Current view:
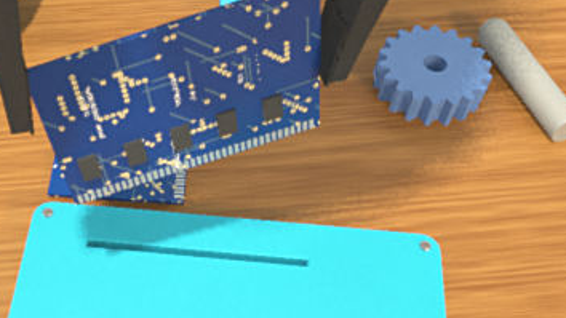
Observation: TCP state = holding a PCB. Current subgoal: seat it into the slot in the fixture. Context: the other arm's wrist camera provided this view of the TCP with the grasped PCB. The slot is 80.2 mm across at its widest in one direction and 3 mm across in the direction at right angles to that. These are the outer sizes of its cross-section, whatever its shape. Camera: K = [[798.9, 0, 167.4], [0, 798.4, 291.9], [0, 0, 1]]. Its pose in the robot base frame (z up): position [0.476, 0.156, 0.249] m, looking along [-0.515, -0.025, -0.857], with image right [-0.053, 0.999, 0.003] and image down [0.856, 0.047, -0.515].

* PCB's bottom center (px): (197, 164)
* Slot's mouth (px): (196, 252)
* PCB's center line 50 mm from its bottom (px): (172, 33)
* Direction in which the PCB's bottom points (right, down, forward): [0.16, 0.53, 0.83]
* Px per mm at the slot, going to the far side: 2.3
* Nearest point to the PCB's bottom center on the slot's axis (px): (201, 162)
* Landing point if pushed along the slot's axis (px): (192, 253)

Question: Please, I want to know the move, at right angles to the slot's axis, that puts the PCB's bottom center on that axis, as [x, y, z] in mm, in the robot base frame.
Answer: [-0.8, 1.2, 0.0]

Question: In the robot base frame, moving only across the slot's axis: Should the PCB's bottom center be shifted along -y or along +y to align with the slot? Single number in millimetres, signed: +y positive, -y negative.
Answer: +1

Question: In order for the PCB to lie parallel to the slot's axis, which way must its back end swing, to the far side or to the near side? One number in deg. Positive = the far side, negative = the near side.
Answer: -0.8

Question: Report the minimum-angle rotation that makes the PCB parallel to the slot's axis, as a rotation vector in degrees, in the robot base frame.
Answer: [-9, 1, 0]

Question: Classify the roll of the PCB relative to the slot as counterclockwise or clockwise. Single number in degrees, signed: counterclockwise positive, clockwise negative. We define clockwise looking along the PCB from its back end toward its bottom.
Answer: +22.1

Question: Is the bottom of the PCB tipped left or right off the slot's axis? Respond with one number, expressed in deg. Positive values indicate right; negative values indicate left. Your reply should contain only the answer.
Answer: +9.3

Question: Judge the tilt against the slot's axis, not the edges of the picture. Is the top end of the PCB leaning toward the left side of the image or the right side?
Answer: Left side
